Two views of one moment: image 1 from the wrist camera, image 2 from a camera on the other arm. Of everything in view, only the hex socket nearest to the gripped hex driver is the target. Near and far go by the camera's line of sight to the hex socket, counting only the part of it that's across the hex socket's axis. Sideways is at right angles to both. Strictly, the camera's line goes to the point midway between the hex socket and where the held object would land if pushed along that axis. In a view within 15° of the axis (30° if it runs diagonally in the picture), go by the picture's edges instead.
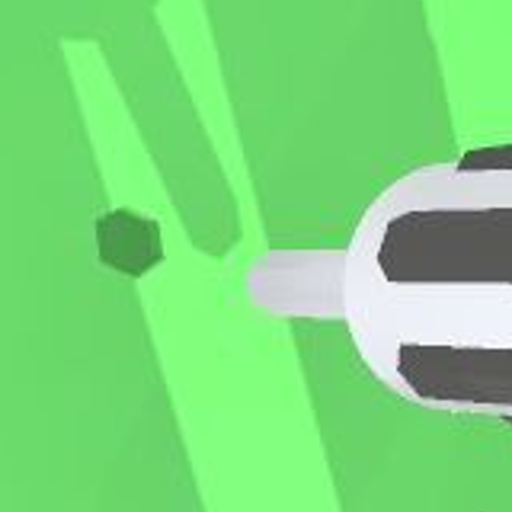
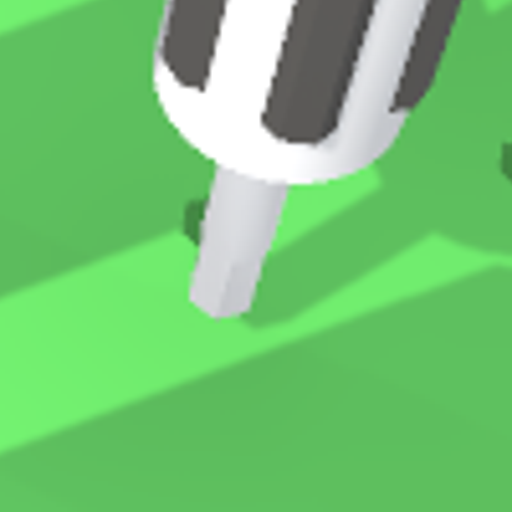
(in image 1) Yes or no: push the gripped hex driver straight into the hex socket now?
No. Swing the gripped hex driver's tail end 5° toward the top of the picture and 9° away from the viewer, pivoting on its tip. Move the gripped hex driver 7 mm toward the top of the picture and 9 mm toward the viewer. Then guide it straight in.
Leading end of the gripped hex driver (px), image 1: (273, 283)
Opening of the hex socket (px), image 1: (132, 239)
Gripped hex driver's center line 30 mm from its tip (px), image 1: (442, 285)
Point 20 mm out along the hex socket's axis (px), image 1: (261, 212)
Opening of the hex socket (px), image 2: (216, 225)
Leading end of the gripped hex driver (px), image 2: (220, 293)
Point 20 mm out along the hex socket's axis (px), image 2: (283, 122)
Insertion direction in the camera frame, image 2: [-0.30, 0.51, 0.81]
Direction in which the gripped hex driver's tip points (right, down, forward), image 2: [-0.15, 0.60, 0.79]
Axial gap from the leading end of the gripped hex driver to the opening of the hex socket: 6 mm
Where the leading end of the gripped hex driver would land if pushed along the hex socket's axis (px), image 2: (199, 324)
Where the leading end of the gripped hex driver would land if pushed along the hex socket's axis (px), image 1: (234, 290)
